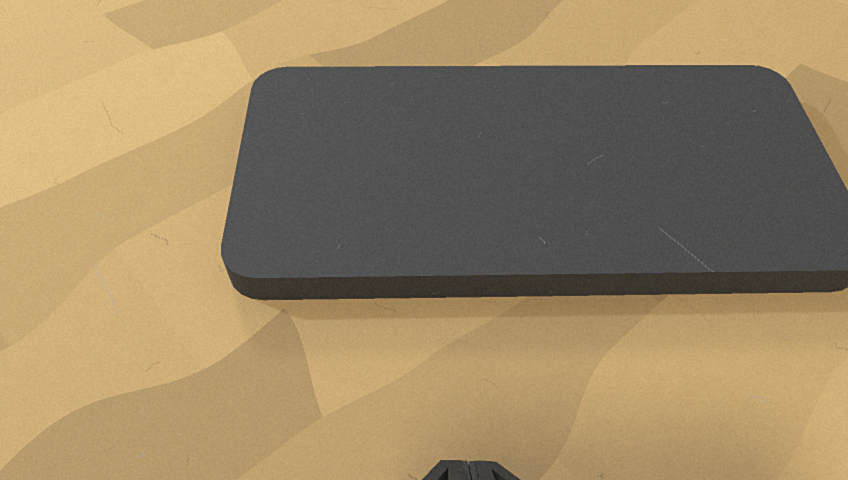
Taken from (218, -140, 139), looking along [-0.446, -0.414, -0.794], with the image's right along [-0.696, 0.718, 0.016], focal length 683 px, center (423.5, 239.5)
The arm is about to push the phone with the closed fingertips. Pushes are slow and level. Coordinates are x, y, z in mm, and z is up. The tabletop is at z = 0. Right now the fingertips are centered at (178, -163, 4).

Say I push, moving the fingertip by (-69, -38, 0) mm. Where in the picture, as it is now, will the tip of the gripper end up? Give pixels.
(534, 189)

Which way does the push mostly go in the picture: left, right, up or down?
up

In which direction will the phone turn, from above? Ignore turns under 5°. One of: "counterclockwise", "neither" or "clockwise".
neither
